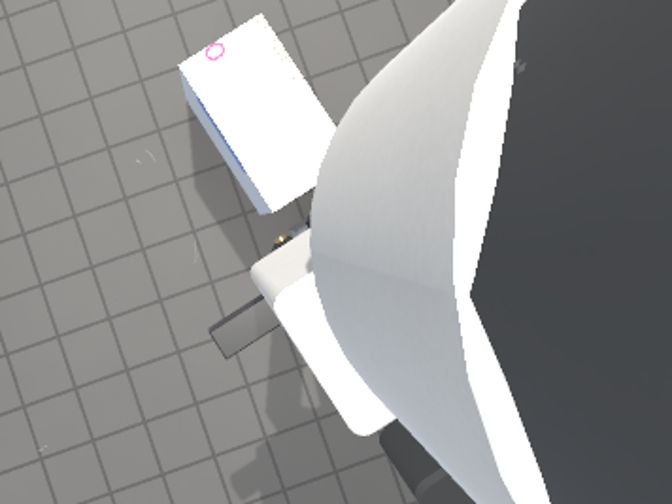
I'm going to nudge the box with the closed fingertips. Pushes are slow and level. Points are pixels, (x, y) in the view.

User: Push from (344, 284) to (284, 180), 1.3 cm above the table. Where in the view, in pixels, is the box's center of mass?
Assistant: (260, 126)

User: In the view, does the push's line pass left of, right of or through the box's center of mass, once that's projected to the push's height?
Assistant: Through it

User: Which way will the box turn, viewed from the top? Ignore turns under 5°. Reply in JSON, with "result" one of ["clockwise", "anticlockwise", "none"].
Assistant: {"result": "none"}
